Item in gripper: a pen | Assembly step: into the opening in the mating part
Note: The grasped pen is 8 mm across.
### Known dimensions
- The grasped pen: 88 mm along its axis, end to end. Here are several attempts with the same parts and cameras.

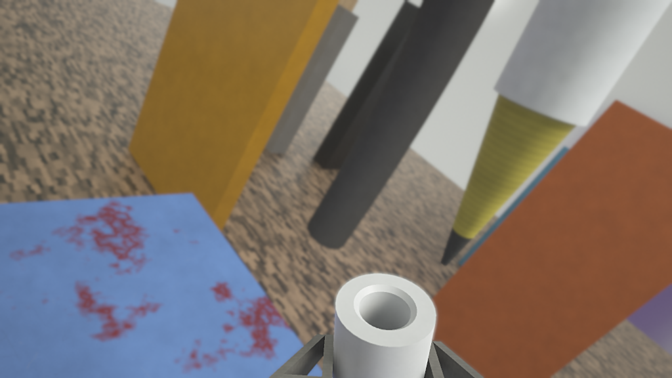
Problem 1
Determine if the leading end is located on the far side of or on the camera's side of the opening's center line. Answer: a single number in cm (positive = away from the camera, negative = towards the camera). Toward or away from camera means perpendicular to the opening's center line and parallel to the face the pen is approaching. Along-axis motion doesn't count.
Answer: -1.1
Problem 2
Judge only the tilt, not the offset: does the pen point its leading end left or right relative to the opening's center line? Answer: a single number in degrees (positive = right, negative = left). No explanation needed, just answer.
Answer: -16

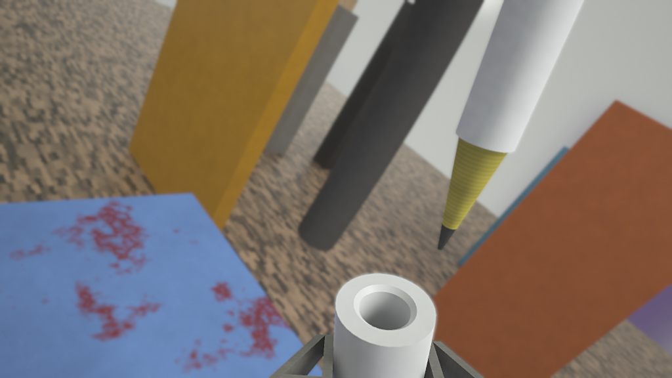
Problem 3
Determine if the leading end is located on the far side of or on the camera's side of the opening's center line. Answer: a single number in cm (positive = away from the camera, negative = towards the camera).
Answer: 0.6
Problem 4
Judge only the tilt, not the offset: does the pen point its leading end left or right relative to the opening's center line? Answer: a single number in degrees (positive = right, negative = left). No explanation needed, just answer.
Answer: -9

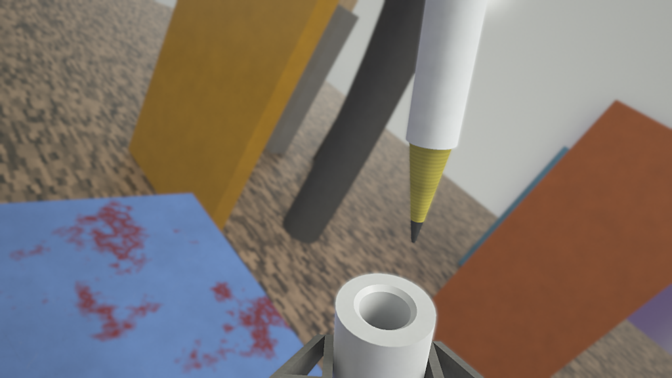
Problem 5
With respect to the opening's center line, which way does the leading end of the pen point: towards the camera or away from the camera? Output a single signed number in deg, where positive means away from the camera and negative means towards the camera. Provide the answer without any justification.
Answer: -2
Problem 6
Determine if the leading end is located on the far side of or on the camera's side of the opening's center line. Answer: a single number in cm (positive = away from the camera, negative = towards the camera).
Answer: 1.1
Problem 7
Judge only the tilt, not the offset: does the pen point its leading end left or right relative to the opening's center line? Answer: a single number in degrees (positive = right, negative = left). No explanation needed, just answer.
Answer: -1

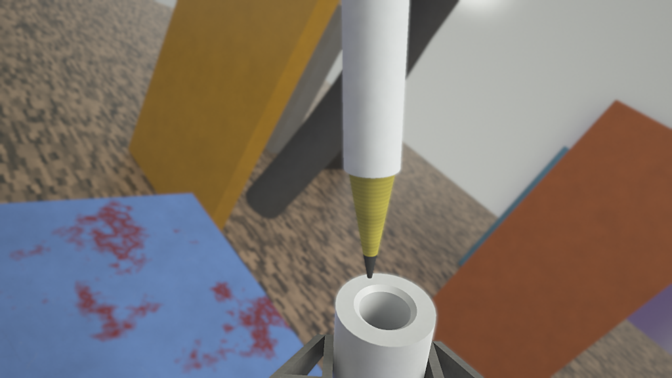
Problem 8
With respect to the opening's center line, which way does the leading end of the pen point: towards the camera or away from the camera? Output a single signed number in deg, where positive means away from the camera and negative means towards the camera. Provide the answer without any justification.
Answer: -3
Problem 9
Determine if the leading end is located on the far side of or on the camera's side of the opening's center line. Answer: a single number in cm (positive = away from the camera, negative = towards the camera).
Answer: 0.1
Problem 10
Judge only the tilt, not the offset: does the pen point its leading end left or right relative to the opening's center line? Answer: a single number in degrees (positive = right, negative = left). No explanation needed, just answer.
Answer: 4

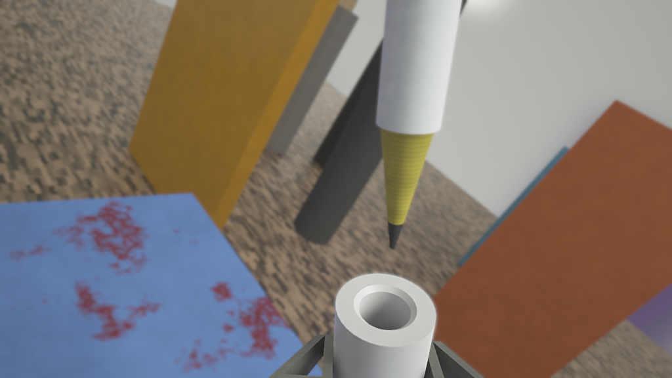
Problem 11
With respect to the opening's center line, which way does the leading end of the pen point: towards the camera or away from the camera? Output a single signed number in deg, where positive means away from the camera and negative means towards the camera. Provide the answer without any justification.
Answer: 0
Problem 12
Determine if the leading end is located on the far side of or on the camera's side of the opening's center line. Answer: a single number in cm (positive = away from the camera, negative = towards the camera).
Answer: 0.0
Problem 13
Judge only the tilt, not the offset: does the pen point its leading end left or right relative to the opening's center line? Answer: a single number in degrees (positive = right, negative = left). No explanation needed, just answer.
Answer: 0
